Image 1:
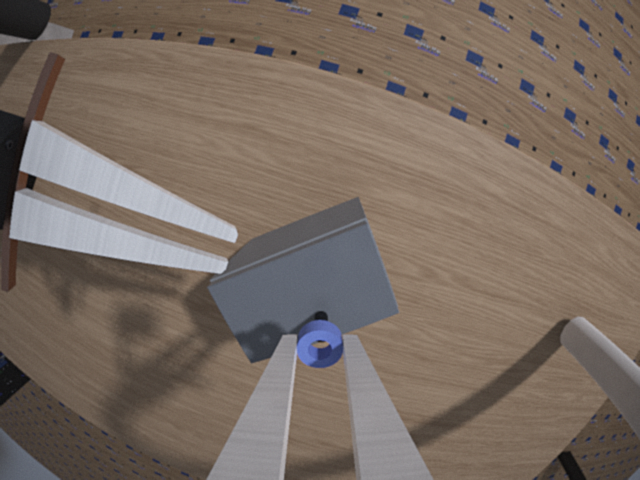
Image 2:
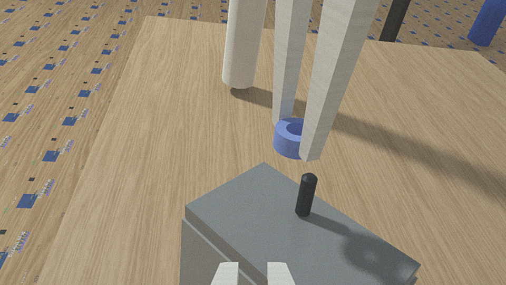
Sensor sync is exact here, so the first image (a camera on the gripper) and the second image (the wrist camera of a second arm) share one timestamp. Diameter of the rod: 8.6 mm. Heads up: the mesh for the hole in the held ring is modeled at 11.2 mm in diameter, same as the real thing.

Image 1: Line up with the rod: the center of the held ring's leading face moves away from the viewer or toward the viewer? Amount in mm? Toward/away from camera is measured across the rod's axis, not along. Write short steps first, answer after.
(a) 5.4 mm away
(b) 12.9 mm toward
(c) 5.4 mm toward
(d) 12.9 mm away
Image 1: leading end at (319, 338), rod at (321, 338)
Image 2: leading end at (294, 146), rod at (310, 175)
Let g be the gap along the axis, d the offset away from image 1's camera, and s the offset to the right in image 1
s ≈ -0.7 mm
In image 1 it looks 0.3 mm out along the axis: 0.53 g + 0.85 d = 0.3
In image 2 it looks 11.7 mm out along the axis: 0.79 g + 0.37 d + 0.48 s = 11.7
Solving: g = 21.3 mm, d = -12.9 mm
Answer: d
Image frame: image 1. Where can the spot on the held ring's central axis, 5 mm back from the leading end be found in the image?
(319, 344)
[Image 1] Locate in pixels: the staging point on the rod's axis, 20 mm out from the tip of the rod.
(321, 358)
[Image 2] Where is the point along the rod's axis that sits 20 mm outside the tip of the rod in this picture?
(317, 144)
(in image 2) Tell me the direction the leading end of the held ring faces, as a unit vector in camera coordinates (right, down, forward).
[-0.08, 0.83, 0.56]
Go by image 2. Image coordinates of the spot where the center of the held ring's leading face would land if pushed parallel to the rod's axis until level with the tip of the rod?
(288, 181)
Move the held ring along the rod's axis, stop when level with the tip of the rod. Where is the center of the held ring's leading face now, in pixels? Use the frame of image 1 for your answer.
(319, 318)
